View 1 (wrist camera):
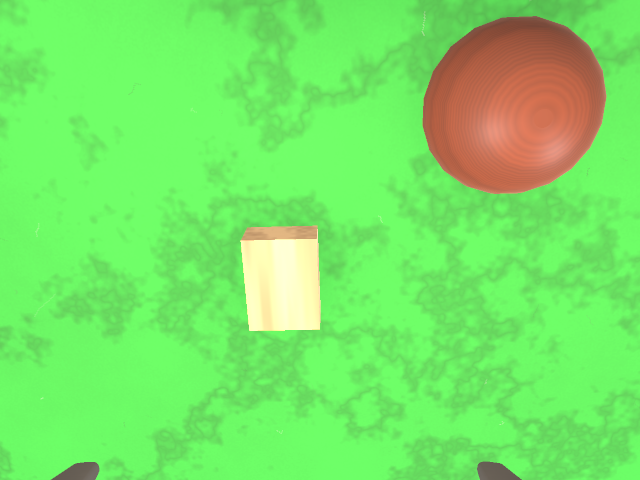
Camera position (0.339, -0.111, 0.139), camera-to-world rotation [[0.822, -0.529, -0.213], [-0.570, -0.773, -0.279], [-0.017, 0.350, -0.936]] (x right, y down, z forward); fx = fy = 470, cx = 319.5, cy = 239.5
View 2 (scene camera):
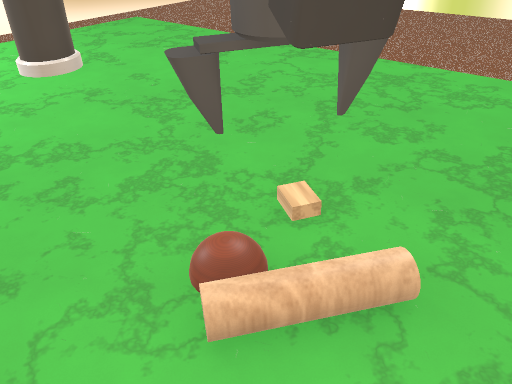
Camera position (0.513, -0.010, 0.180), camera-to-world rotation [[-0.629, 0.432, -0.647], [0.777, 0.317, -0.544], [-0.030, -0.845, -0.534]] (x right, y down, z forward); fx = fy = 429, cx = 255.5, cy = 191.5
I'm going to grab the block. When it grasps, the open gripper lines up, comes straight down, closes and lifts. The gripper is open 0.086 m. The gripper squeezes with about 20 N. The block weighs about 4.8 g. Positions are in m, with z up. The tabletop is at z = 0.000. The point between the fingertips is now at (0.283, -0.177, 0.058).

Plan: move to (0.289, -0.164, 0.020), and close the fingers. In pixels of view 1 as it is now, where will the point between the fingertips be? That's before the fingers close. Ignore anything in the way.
(289, 326)

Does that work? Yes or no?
No

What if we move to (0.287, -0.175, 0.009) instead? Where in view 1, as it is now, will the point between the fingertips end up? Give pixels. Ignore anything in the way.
(306, 336)

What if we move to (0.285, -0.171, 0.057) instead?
(280, 444)

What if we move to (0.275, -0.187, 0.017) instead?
(295, 396)
